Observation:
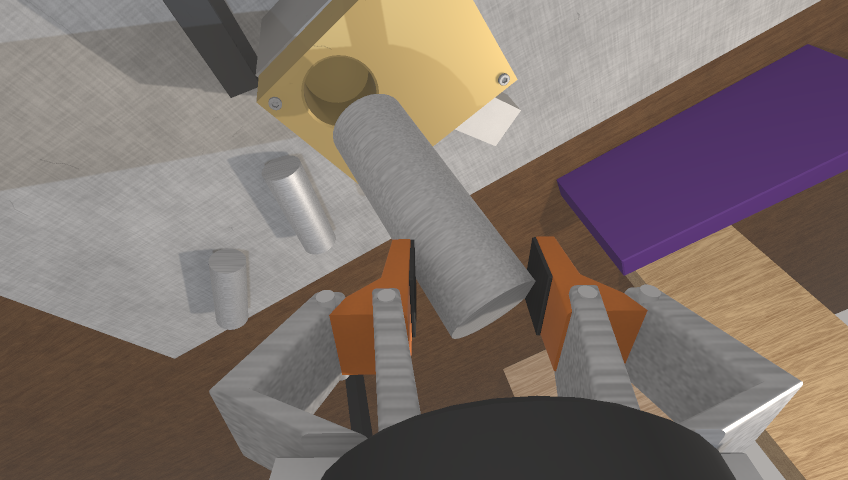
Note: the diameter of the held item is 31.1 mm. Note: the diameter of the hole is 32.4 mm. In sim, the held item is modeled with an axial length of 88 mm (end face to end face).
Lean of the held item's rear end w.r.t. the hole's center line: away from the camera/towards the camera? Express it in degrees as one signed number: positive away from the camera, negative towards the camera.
15.7
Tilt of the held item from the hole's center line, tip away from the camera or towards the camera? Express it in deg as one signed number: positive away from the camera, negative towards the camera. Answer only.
-15.7
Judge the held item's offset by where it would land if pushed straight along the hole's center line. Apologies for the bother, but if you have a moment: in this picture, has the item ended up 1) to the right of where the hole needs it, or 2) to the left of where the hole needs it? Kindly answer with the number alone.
1
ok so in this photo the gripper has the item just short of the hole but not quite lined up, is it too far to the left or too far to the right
too far to the right
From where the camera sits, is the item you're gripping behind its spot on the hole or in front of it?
Behind
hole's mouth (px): (341, 94)
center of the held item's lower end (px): (369, 127)
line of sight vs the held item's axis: 48.0 degrees
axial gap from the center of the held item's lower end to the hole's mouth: 29.8 mm
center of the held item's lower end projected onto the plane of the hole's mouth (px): (359, 94)
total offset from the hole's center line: 8.1 mm
